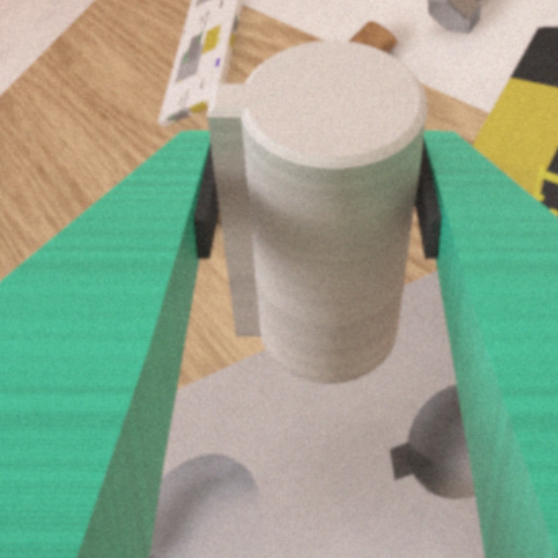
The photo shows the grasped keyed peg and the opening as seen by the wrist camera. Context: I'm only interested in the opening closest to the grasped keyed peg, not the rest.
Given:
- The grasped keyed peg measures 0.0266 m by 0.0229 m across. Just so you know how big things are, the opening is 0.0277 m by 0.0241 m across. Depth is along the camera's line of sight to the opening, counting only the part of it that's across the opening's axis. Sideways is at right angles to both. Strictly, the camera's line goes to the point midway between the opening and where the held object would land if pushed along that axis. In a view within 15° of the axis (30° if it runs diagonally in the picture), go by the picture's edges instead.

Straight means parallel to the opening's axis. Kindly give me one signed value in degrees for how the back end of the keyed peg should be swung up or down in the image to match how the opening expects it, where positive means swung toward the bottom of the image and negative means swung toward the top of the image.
+24°

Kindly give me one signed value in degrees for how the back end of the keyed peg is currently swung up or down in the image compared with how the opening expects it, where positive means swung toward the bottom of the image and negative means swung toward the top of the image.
-24°

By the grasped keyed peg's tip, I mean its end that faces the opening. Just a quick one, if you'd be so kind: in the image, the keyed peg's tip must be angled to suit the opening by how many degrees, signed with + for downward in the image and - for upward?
-24°

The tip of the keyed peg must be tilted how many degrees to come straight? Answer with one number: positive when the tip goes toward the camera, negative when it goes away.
+22°

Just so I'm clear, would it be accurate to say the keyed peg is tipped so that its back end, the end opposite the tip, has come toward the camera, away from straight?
Yes

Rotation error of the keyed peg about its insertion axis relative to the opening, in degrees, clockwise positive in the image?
+6

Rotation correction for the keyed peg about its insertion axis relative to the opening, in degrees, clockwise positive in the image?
-6

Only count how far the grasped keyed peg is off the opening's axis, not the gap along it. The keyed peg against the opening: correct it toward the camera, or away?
toward the camera

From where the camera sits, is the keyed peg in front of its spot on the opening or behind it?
behind

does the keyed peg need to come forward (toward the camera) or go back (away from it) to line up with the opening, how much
forward, 1 mm
